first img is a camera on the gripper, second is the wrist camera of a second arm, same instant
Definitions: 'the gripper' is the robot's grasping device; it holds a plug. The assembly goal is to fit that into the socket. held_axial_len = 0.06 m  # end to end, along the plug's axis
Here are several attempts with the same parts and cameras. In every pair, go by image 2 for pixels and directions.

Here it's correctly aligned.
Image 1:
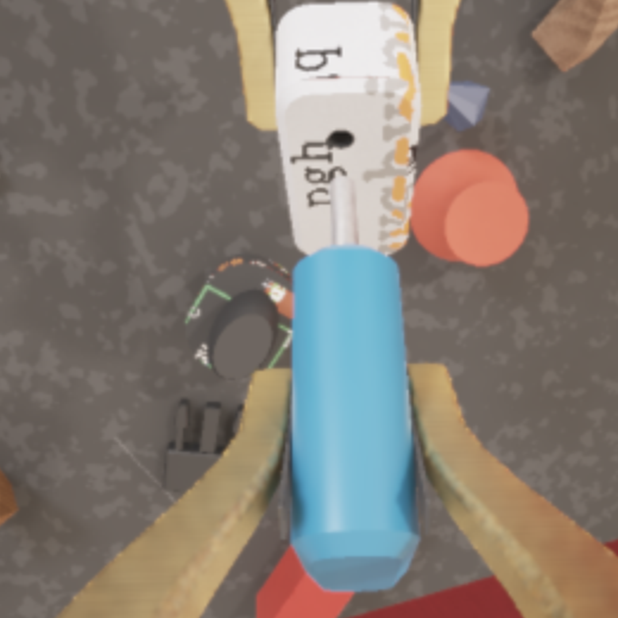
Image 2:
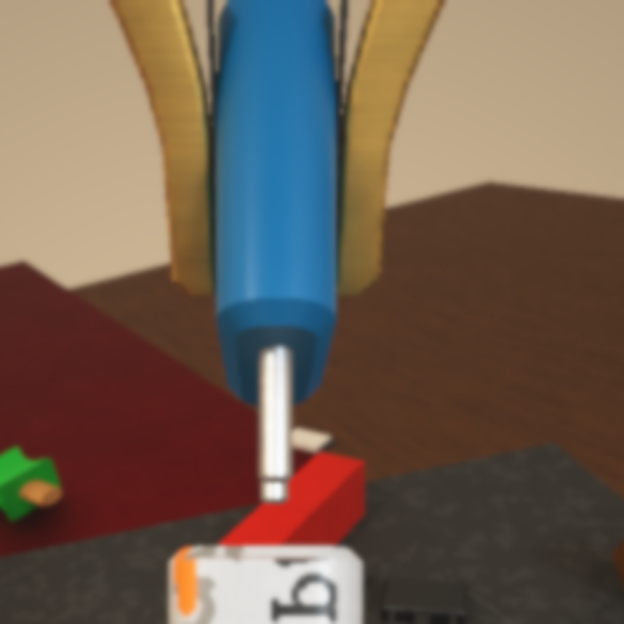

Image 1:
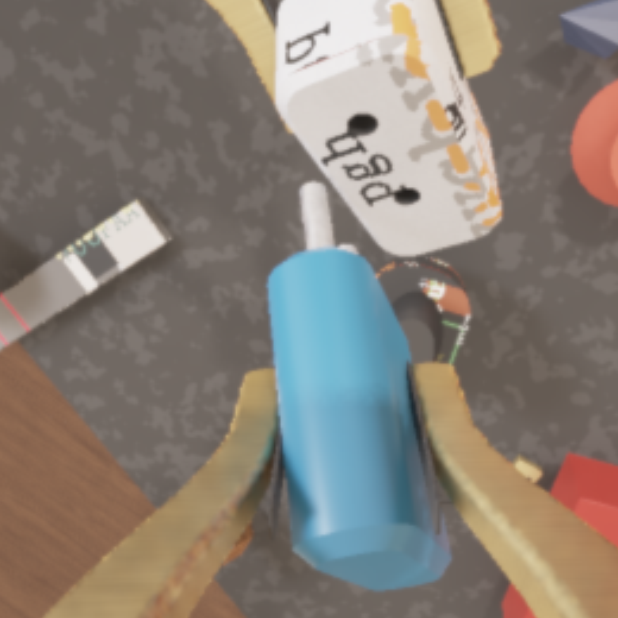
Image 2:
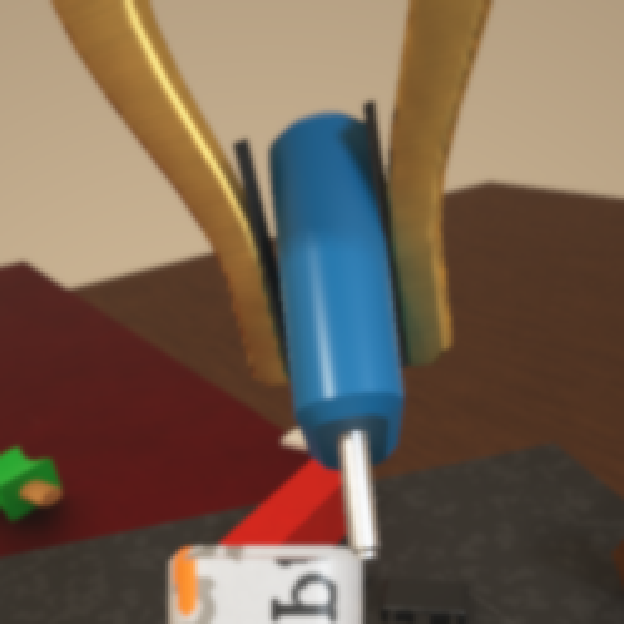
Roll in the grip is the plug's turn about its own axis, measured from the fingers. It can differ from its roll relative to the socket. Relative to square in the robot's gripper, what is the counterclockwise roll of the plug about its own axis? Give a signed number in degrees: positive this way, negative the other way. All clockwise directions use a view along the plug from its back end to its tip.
16
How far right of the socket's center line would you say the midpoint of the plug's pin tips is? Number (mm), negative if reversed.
14
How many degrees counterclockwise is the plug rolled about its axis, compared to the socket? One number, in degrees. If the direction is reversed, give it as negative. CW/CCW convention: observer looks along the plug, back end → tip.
-9
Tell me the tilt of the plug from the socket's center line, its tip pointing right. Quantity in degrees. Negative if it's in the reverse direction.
6
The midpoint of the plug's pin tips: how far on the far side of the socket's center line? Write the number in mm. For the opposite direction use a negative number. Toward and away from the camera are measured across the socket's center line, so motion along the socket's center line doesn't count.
10
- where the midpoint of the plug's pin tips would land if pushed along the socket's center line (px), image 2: [365, 561]

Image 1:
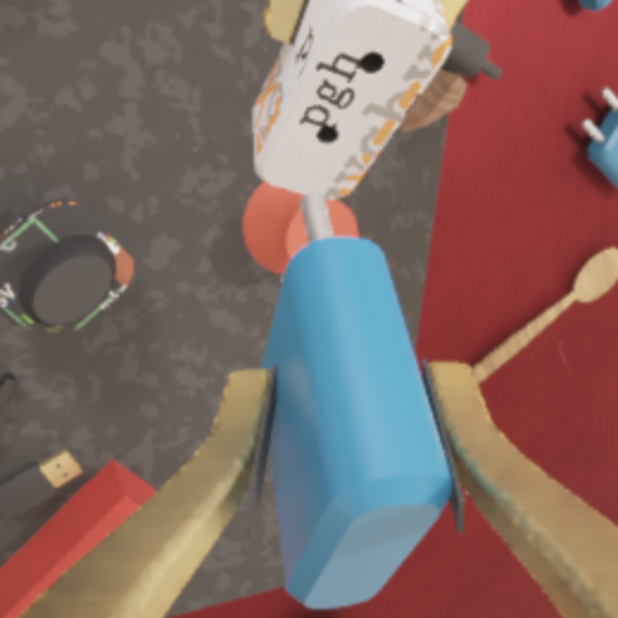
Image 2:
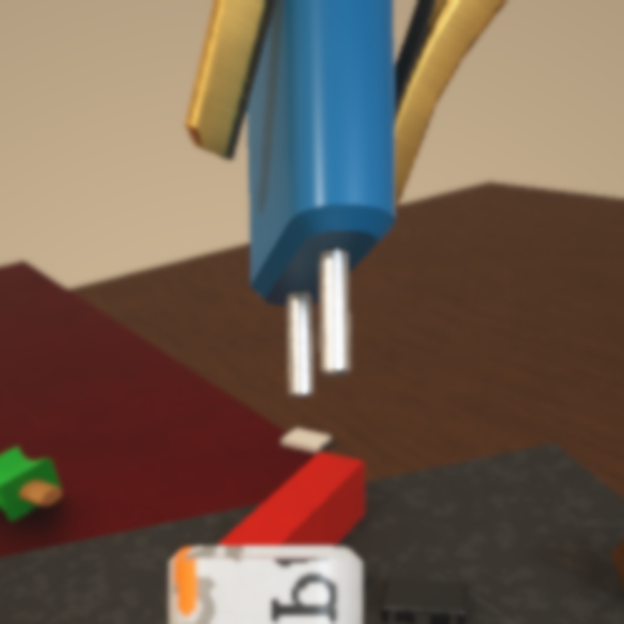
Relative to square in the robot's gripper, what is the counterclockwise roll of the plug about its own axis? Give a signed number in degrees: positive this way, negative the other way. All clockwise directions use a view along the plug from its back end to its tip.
-16
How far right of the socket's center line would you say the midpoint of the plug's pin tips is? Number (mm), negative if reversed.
6
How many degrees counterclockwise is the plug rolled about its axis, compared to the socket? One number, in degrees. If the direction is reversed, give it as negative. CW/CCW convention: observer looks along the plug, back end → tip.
12
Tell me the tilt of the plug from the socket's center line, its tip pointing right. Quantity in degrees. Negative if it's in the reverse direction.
1
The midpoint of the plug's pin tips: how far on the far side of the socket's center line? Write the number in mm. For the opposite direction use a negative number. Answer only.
12
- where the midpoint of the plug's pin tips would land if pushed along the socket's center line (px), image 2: [317, 563]

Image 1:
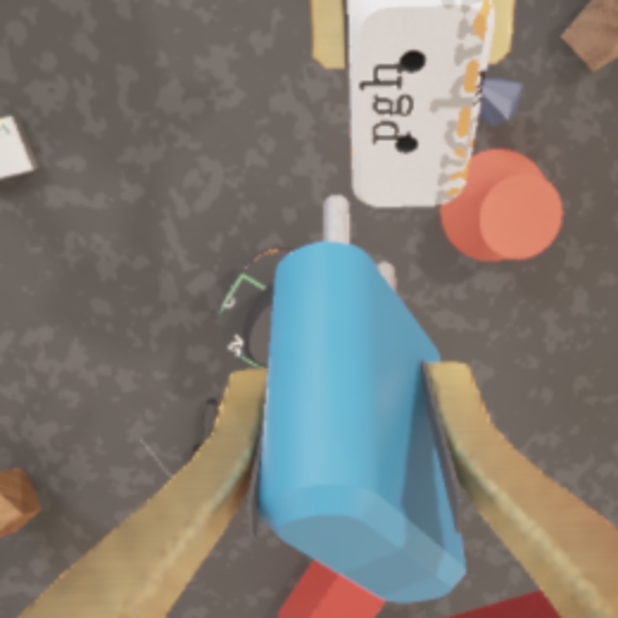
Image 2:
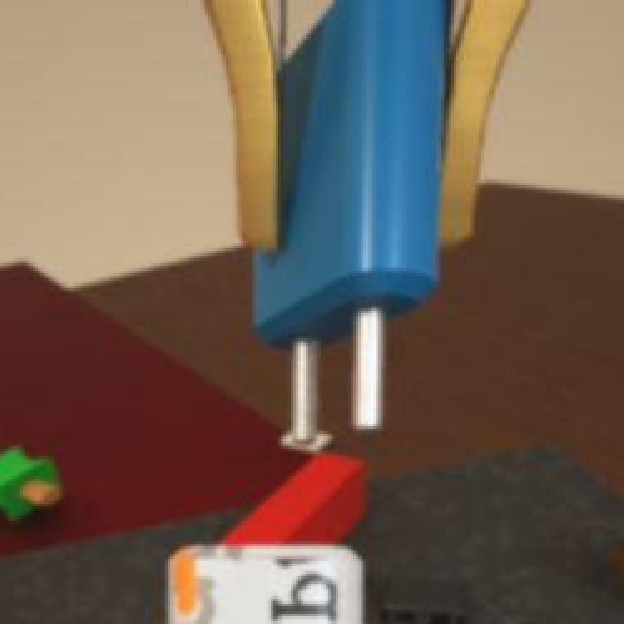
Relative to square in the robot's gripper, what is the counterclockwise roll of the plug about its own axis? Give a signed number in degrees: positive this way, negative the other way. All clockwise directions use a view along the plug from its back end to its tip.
27
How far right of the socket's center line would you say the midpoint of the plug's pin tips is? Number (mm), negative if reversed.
9
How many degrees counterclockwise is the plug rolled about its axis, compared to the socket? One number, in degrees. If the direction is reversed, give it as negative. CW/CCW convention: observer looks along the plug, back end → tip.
27
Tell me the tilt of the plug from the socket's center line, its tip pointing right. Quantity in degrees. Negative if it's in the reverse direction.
-1
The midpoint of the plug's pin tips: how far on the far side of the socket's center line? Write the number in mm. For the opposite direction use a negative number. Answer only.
13
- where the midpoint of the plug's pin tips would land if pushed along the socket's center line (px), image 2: [333, 563]

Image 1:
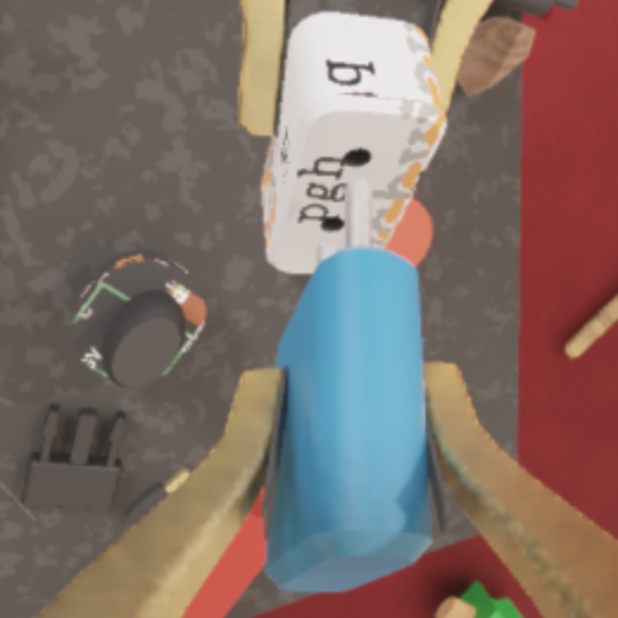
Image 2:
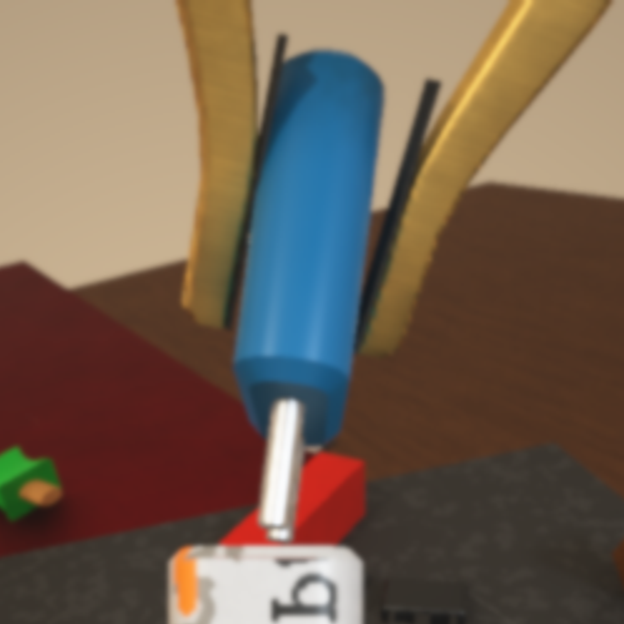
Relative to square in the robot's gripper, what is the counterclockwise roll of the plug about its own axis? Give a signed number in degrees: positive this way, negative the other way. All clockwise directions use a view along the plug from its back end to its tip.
-18
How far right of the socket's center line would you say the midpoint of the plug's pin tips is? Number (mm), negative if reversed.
0
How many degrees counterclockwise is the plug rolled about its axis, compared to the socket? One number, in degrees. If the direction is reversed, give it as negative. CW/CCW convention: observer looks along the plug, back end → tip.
-4
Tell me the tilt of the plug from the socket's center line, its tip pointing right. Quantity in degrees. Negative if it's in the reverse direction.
-7
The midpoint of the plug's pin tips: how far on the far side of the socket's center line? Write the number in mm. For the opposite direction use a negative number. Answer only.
3
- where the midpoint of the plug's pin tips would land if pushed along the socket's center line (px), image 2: [276, 559]
